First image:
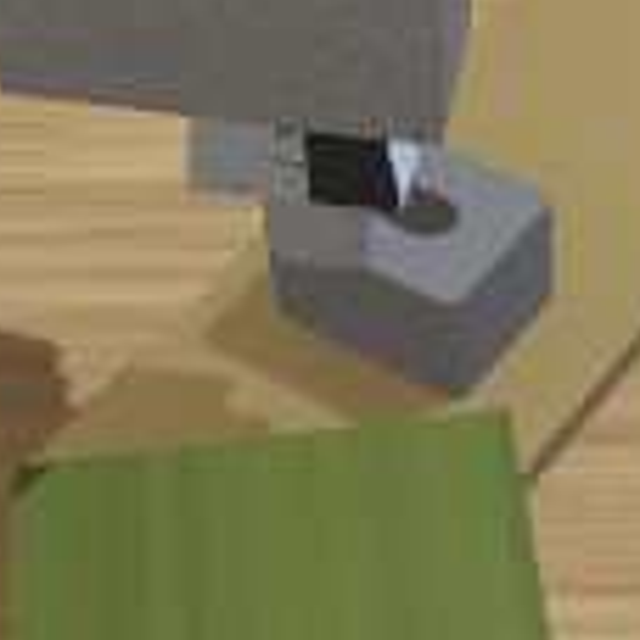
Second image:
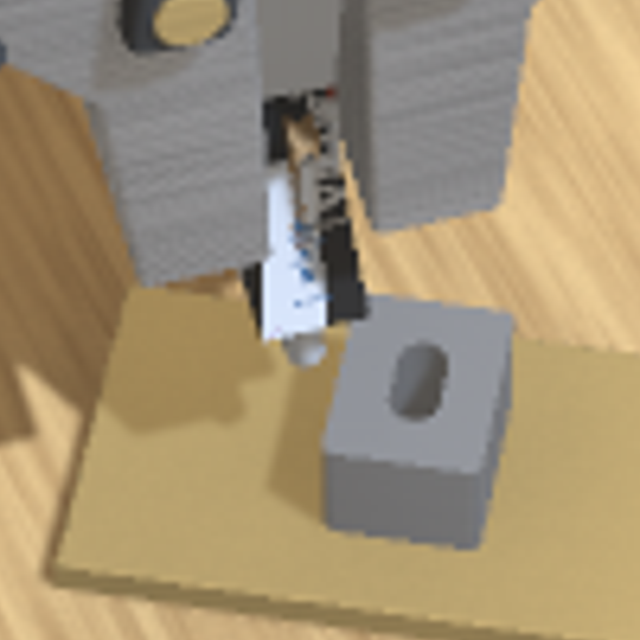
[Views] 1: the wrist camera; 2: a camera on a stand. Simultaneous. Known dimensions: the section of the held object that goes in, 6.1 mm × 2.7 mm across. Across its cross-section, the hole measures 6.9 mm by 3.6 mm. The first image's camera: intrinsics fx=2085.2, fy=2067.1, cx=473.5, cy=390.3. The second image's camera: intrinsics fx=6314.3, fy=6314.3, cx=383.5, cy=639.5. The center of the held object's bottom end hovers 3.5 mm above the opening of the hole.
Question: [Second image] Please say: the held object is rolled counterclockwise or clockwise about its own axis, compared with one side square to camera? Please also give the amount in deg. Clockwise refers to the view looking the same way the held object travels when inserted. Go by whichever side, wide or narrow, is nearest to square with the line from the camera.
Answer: 12° counterclockwise
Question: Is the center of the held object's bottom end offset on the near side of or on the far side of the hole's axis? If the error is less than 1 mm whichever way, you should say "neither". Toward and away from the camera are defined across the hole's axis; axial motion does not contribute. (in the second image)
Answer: far side
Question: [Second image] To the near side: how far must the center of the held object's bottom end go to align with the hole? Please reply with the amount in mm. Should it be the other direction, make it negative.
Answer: 1.5
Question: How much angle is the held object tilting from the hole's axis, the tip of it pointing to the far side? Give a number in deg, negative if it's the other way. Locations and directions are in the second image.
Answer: 1
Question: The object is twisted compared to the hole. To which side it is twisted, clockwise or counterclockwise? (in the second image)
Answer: Counterclockwise
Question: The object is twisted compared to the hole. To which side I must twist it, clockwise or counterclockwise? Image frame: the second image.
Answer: Clockwise
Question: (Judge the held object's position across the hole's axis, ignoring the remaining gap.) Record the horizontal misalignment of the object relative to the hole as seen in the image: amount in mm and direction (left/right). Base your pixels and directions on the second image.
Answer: 8.2 mm left
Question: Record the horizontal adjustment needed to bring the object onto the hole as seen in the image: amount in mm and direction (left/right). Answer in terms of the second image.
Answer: 8.2 mm right
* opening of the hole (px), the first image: (407, 205)
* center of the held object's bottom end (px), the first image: (321, 248)
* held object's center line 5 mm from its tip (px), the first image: (313, 187)
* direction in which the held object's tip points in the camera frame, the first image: [0.03, 0.63, 0.78]
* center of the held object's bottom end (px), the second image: (299, 334)
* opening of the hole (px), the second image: (418, 381)
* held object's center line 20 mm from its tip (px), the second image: (286, 148)
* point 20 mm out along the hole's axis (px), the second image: (418, 194)
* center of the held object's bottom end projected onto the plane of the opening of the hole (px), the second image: (300, 366)
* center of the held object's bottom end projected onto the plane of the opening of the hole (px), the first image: (326, 289)
